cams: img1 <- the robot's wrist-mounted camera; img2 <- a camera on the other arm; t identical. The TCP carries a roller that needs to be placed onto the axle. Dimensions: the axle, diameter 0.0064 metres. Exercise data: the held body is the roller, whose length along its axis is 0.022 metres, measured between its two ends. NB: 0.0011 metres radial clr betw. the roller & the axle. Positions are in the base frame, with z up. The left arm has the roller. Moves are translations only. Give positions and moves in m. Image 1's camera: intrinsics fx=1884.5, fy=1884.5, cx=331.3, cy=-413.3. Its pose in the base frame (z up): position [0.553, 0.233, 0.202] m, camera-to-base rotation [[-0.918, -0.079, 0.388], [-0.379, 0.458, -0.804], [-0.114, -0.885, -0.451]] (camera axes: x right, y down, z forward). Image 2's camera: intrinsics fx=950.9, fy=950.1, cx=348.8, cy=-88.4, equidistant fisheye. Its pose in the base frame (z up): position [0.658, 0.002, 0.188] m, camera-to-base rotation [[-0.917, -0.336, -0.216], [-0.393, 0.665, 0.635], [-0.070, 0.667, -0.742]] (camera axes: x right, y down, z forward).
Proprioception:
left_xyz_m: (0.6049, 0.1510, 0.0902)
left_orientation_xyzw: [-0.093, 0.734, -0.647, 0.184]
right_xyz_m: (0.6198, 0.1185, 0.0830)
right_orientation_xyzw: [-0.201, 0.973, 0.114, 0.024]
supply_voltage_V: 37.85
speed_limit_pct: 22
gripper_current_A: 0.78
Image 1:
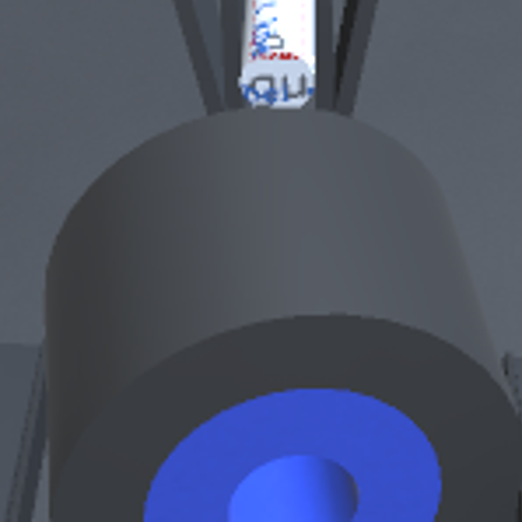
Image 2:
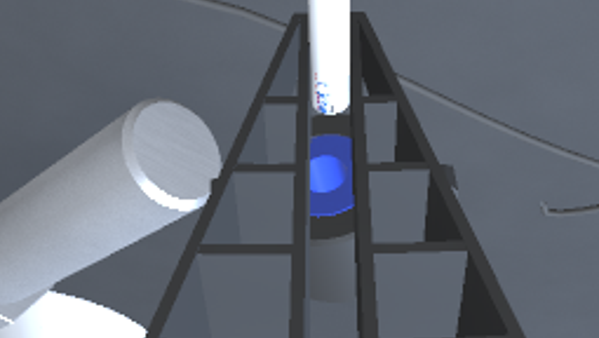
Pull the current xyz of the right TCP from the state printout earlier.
(0.6198, 0.1185, 0.0830)
